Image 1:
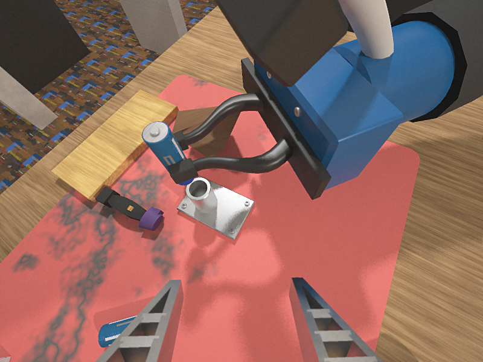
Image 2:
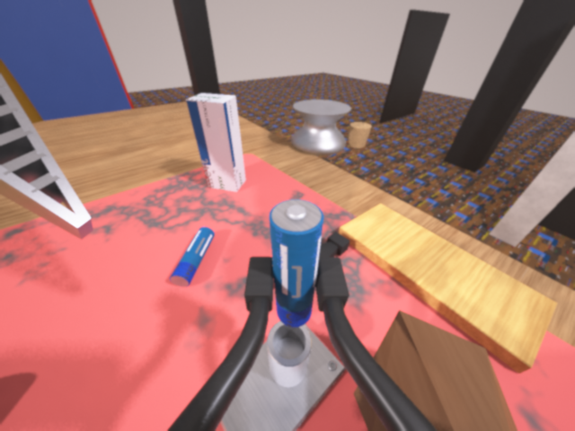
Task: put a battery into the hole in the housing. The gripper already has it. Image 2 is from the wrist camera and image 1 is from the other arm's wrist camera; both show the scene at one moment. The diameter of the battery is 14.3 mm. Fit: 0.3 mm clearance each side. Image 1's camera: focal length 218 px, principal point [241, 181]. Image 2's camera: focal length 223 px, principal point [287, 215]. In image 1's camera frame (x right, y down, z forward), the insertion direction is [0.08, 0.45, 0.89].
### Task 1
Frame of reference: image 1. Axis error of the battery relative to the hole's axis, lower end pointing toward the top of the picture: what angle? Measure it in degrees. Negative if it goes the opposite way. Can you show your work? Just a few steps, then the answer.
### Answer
Lower end at [185, 176]
50 mm back along its center line: [155, 131]
If it were straight, that would be at [154, 130]
The difference has a component of 1.7 px toward the bottom of the picture
At about 1.6 px/mm, that's 1.7 / 1.6 = 1.1 mm
Its tail end leans asin(1.1 / 50) = 1° that way, so its lower end points toward the top of the picture
So: 1
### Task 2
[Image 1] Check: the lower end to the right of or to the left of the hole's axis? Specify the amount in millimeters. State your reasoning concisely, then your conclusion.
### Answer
Lower end at [185, 176], hole at [198, 188]
Gap along the axis ≈ 20.2 mm
Pushed straight in, it lands at [193, 188]
Its miss has a component of 5.2 px to the left
Scale that way ≈ 1.24 px/mm
Offset = 5.2 / 1.24 = 4.2 mm
So: left, 4.2 mm
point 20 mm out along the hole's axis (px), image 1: [191, 176]
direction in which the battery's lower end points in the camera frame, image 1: [0.07, 0.43, 0.90]
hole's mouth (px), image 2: [289, 340]
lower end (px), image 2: [294, 309]
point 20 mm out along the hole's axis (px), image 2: [290, 319]
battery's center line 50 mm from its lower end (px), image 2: [296, 214]
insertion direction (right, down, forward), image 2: [-0.01, 0.77, 0.64]
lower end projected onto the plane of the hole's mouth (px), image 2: [292, 331]
